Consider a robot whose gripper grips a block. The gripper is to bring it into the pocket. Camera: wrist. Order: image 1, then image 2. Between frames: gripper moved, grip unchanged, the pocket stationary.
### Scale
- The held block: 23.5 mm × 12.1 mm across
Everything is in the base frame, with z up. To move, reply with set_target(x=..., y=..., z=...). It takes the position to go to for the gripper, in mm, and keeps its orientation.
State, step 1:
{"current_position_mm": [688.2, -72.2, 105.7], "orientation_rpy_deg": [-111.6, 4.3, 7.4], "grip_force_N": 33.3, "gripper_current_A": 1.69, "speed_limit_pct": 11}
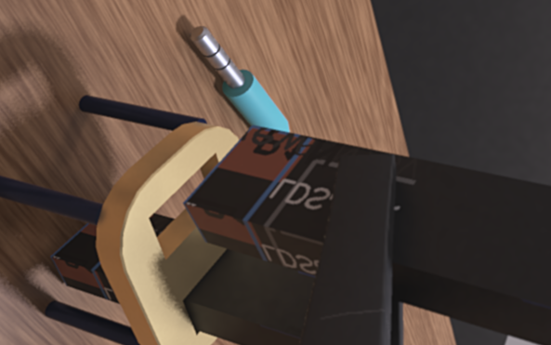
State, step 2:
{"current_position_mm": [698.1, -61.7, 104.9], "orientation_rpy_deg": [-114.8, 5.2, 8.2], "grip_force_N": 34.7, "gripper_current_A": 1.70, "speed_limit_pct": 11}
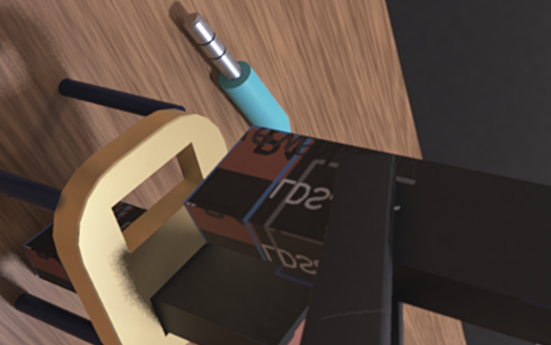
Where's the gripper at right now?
[698.1, -61.7, 104.9]
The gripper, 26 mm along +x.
set_target(x=724.1, y=-61.7, z=104.9)
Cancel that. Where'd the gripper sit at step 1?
[688.2, -72.2, 105.7]
